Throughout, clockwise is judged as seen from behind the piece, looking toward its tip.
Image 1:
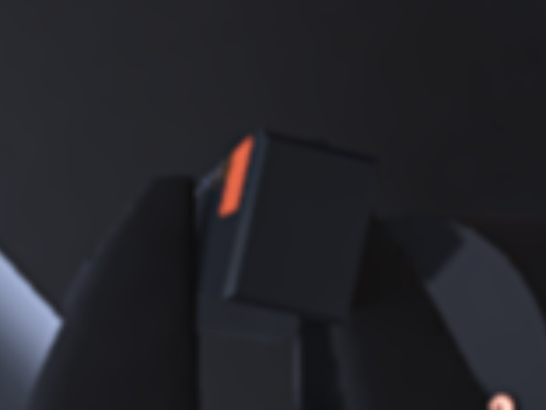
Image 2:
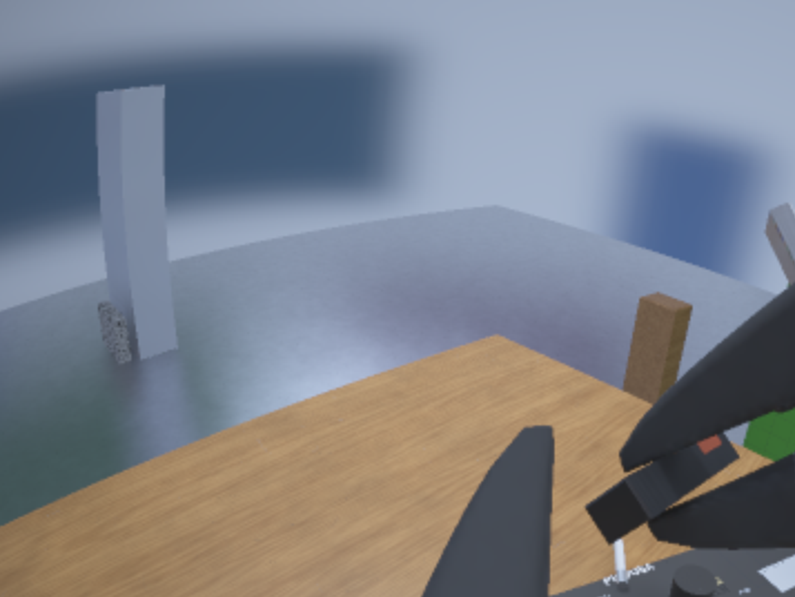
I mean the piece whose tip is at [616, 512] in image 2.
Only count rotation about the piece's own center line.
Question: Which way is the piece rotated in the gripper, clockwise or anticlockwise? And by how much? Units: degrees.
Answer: 12° clockwise
